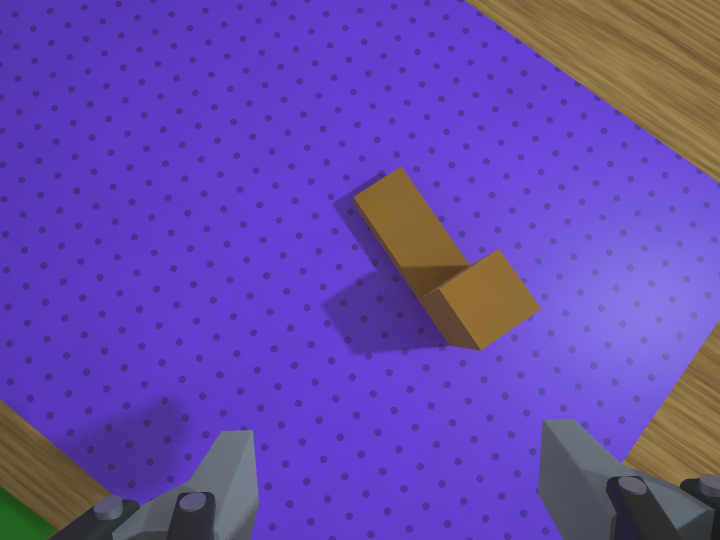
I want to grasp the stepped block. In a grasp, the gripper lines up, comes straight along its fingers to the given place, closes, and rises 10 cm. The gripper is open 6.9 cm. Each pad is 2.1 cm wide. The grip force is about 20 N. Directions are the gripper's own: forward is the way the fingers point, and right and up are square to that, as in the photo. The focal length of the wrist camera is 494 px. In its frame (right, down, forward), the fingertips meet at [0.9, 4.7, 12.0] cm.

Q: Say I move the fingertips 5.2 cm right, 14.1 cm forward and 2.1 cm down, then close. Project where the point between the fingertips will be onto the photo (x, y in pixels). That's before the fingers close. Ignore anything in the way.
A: [469, 335]

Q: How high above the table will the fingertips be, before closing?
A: 3.1 cm

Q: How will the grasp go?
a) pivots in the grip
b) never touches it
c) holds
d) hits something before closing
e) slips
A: e

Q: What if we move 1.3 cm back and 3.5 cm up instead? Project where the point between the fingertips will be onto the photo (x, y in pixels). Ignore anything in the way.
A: [404, 350]
